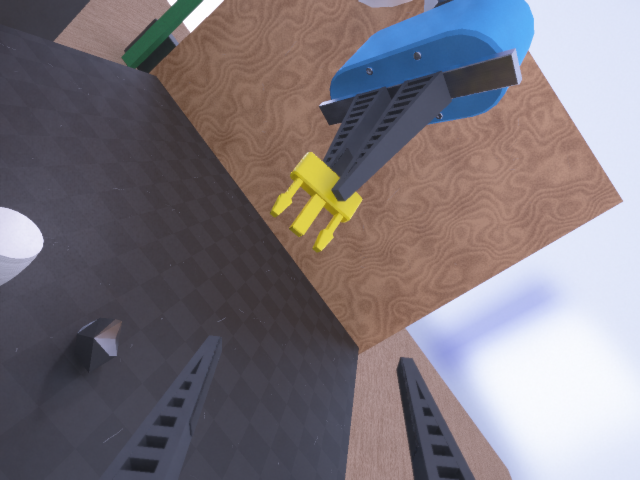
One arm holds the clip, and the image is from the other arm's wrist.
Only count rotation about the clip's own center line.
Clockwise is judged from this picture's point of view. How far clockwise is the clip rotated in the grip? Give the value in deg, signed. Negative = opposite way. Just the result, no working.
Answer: -23
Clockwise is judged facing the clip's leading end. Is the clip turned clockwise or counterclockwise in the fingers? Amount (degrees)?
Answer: 23 deg counterclockwise
